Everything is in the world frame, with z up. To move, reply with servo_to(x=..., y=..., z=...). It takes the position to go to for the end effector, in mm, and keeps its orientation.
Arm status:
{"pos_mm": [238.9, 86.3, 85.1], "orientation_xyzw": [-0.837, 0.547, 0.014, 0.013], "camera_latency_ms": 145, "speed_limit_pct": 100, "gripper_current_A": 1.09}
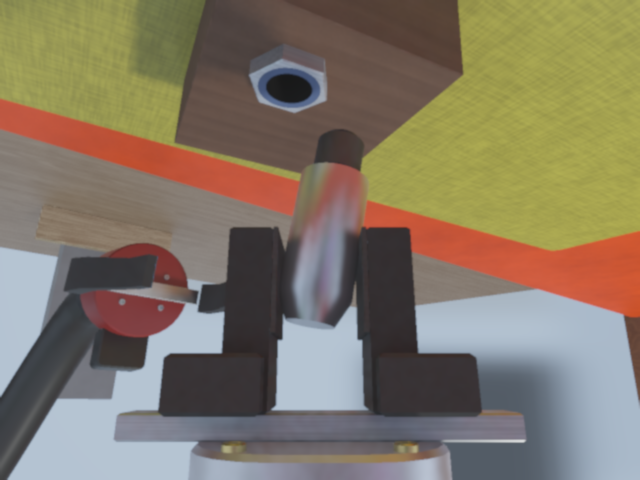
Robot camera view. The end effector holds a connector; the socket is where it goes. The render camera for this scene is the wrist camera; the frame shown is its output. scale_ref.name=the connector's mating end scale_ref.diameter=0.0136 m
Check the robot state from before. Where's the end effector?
[238.9, 86.3, 85.1]
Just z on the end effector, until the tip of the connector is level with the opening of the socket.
servo_to(x=238.9, y=86.3, z=68.2)
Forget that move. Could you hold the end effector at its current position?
servo_to(x=238.9, y=86.3, z=85.1)
